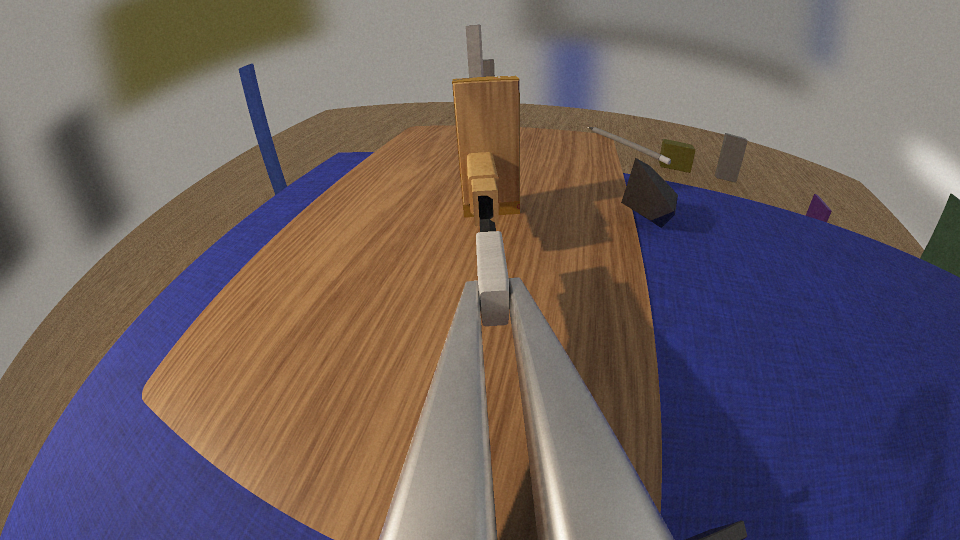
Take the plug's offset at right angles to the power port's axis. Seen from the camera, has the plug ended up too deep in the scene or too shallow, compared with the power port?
Too deep

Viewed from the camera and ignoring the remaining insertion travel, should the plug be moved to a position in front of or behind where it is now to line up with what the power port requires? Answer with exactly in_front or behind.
in_front

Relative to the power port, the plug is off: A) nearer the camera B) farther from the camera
B
